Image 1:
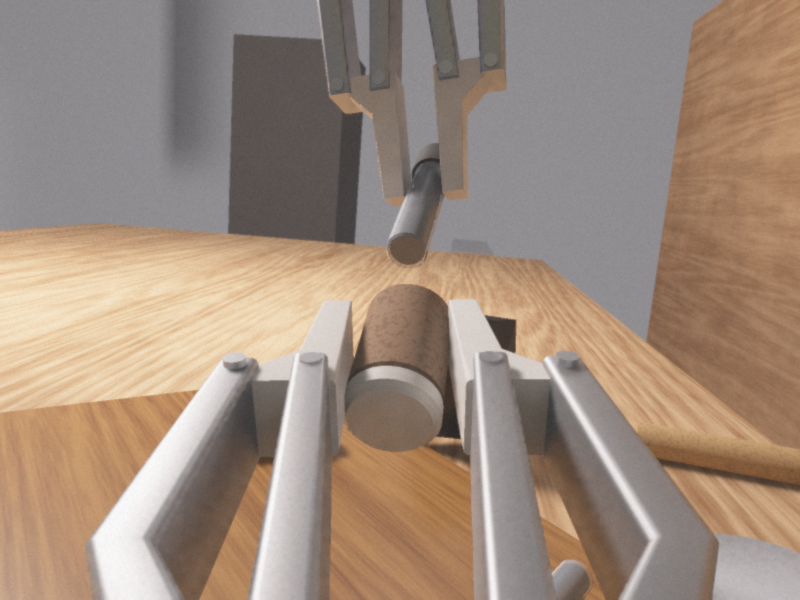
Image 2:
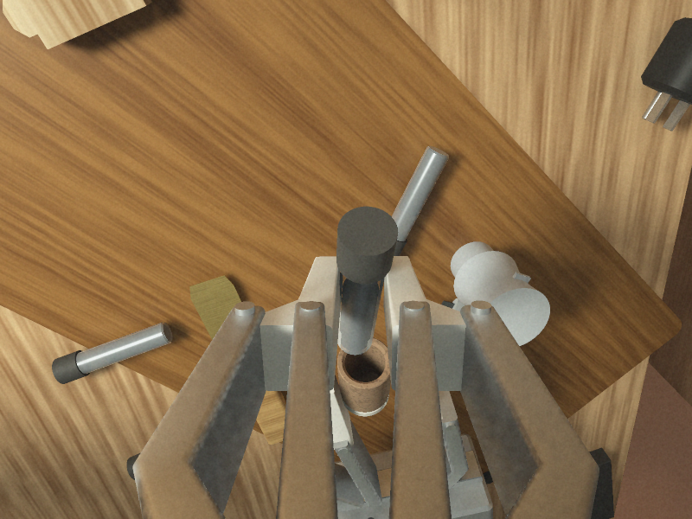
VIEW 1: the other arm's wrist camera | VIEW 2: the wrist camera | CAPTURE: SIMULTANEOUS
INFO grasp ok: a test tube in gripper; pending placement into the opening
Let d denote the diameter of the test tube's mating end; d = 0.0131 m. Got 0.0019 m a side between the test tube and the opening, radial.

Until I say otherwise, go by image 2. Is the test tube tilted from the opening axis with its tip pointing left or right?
left
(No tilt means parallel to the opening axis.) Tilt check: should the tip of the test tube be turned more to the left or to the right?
right
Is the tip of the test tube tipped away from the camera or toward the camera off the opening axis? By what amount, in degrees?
0 degrees
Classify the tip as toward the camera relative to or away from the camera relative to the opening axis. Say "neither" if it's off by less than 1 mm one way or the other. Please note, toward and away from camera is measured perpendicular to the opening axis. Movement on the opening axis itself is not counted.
toward
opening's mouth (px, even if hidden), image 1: (409,318)
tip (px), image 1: (406,252)
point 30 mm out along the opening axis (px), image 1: (421,259)
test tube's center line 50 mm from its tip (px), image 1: (430,181)
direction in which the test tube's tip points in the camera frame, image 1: [-0.19, 0.59, -0.79]
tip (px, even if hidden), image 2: (354,339)
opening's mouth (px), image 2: (365,361)
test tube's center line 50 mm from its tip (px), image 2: (363,266)
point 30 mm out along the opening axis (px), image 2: (365,329)
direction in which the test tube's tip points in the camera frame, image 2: [-0.04, 0.54, 0.84]
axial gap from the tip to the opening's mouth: 29 mm
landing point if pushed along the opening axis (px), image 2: (355,369)
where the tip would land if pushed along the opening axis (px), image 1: (392,309)
